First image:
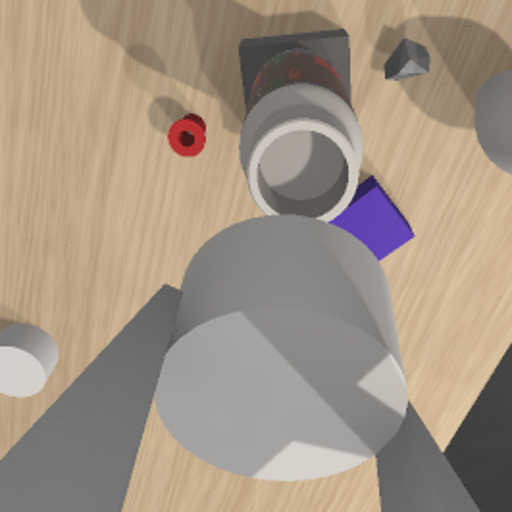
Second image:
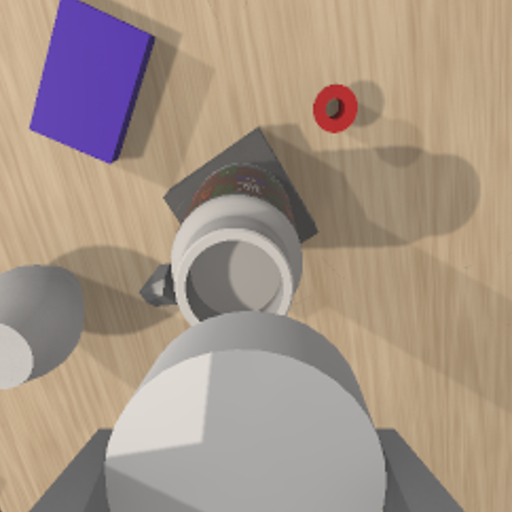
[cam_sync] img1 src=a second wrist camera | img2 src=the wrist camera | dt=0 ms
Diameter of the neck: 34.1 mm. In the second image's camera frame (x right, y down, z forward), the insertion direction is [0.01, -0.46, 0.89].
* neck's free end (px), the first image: (302,176)
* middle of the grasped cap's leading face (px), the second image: (251,421)
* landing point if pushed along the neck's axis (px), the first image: (286,170)
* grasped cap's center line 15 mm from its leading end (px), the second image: (247,456)
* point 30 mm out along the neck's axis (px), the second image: (230,325)
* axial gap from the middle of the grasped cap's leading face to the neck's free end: 79.7 mm
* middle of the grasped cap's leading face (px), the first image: (285,305)
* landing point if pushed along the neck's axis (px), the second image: (253,287)
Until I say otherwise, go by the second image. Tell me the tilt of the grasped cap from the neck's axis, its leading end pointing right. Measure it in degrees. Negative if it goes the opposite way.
+3
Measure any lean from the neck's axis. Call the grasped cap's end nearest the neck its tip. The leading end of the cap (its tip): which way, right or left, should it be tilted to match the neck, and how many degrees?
Left, 3°
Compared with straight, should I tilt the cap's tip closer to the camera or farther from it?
Closer to the camera.
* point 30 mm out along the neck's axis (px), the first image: (305,214)
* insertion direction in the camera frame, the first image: [0.01, -0.54, 0.84]
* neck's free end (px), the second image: (234,289)
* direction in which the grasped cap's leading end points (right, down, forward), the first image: [0.04, -0.64, 0.77]
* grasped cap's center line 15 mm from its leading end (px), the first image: (282,361)
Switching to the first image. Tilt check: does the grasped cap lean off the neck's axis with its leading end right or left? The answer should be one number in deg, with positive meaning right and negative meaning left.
+2
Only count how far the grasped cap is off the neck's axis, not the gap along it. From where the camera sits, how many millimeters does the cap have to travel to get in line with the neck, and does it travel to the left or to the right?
4.9 mm, to the right
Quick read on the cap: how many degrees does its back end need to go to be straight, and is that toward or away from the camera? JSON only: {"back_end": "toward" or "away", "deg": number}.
{"back_end": "toward", "deg": 7}
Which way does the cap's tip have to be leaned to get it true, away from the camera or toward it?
Away
